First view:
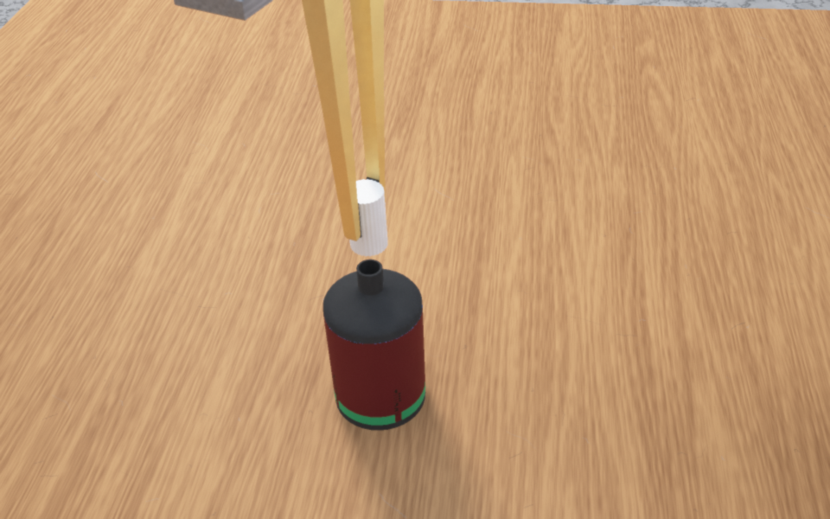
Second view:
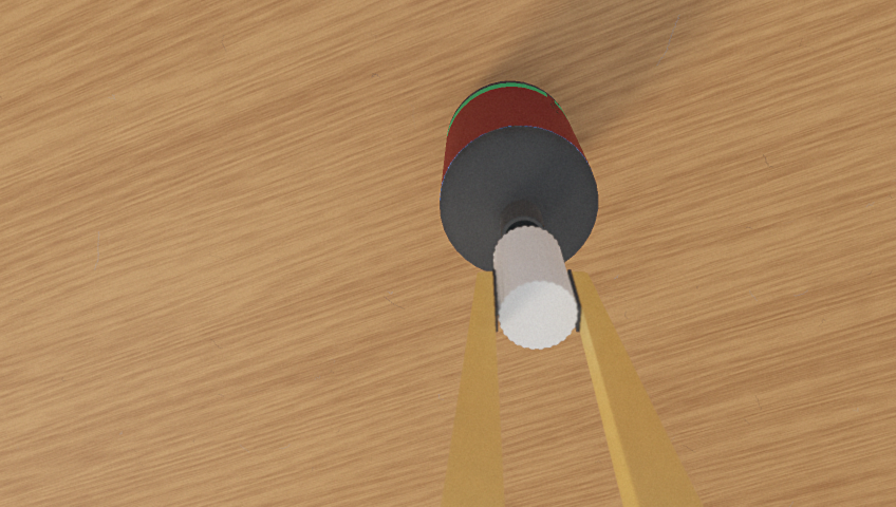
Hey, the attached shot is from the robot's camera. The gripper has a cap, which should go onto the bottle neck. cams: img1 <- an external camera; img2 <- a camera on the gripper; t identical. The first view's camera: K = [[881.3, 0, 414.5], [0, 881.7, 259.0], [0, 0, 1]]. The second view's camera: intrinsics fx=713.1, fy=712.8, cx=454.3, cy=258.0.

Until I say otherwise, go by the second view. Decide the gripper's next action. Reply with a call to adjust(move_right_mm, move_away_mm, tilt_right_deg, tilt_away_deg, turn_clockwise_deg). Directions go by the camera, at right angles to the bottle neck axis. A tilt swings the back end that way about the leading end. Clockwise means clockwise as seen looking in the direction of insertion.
adjust(0.0, 0.8, -1, 0, 0)

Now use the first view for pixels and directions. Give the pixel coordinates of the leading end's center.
[369, 243]

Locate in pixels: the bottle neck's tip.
[369, 267]

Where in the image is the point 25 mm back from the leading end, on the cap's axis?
[364, 195]

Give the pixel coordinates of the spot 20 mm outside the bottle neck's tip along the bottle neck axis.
[366, 230]

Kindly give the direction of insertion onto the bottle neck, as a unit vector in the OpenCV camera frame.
[0.03, 0.75, 0.66]

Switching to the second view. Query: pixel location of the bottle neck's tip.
[523, 236]

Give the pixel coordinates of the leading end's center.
[527, 256]

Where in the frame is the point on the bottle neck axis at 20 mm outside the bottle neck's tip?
[529, 273]

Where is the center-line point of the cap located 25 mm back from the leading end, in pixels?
[537, 310]

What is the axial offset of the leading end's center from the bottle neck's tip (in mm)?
13.3 mm

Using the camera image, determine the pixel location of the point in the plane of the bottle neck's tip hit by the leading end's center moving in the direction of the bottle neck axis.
[523, 233]

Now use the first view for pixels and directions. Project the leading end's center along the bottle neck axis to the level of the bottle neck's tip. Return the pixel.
[371, 267]

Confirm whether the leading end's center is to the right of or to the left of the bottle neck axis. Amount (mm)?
Right, 0.7 mm
